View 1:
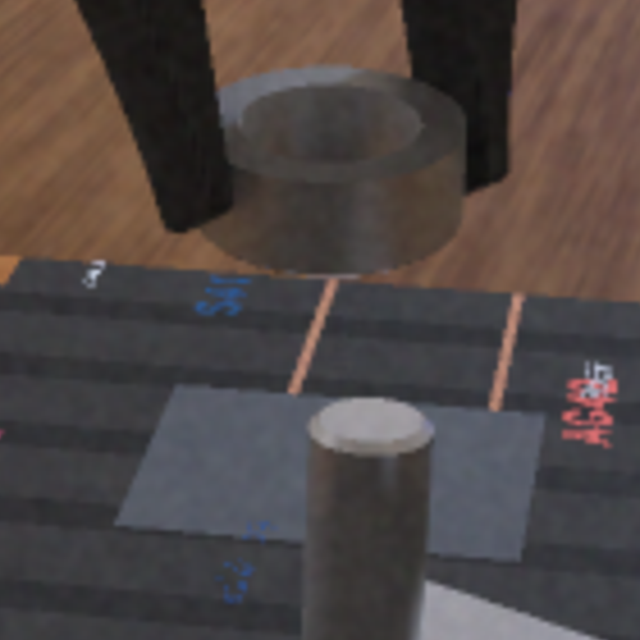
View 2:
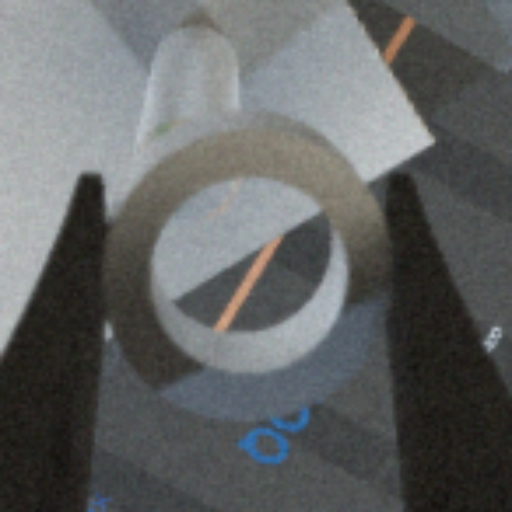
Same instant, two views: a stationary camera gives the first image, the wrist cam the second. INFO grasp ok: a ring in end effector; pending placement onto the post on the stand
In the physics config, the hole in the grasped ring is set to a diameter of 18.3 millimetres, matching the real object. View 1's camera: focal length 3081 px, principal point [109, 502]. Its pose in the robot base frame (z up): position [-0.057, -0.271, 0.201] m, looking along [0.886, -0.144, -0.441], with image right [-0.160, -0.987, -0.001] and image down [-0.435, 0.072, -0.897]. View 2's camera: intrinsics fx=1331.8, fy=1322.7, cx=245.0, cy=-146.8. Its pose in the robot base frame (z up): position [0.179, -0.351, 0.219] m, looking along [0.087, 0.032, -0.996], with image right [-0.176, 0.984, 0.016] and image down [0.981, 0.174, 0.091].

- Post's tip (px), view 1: [371, 419]
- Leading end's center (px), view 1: [328, 215]
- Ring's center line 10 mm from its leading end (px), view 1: [329, 125]
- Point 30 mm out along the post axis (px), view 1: [382, 150]
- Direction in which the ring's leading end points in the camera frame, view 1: [0.02, 0.85, 0.53]
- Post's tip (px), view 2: [186, 175]
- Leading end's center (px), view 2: [241, 243]
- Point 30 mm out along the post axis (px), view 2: [177, 278]
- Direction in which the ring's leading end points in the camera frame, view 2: [-0.07, 0.00, 1.00]
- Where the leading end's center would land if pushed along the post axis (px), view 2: [239, 164]
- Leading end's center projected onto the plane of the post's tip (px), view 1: [321, 432]

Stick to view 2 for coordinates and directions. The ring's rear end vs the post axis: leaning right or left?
Right

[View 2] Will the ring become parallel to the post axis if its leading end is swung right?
Yes

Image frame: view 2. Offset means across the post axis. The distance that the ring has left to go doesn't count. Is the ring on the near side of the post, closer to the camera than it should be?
Yes

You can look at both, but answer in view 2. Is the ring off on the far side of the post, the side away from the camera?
No

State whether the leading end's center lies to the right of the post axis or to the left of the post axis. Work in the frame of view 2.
Right

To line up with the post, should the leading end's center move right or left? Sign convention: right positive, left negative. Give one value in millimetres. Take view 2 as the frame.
-6.3
